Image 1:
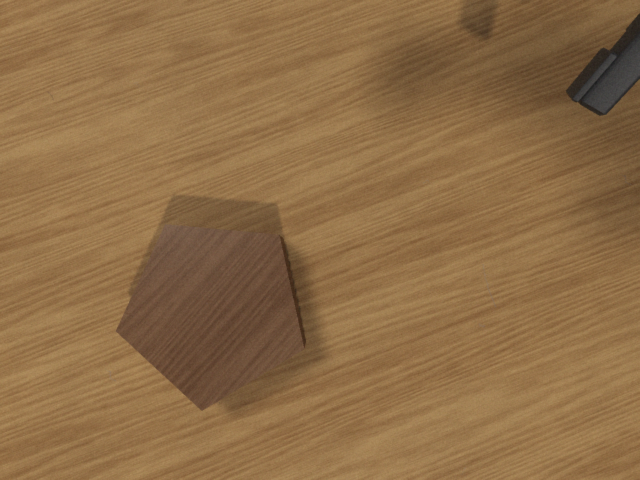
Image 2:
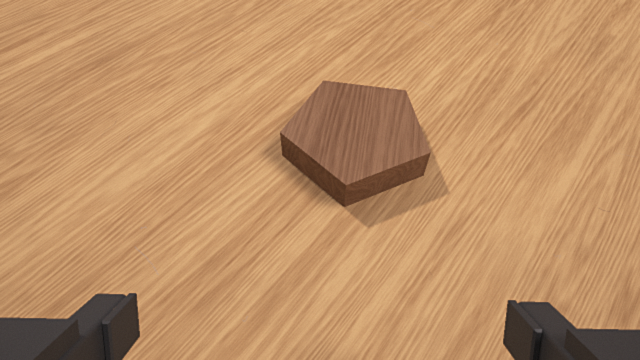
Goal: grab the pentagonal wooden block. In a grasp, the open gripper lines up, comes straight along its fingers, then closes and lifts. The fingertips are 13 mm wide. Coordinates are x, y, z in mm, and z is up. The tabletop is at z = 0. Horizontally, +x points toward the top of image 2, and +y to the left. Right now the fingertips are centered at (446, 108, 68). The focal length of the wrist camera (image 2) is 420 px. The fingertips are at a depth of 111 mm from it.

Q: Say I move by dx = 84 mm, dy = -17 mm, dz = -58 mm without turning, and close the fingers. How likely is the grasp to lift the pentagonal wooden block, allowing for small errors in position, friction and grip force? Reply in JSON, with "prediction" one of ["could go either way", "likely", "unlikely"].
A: {"prediction": "unlikely"}

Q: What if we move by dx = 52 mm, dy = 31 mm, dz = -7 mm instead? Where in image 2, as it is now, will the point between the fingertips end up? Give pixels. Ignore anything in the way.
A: (231, 179)

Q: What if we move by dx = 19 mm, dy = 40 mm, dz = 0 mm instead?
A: (184, 254)

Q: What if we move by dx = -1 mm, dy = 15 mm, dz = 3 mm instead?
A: (262, 318)

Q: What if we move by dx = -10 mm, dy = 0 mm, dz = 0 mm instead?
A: (321, 355)

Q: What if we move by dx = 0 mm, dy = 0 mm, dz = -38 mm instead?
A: (320, 358)

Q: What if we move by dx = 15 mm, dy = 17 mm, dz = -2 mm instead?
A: (262, 269)

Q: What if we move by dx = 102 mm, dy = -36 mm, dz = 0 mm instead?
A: (406, 75)
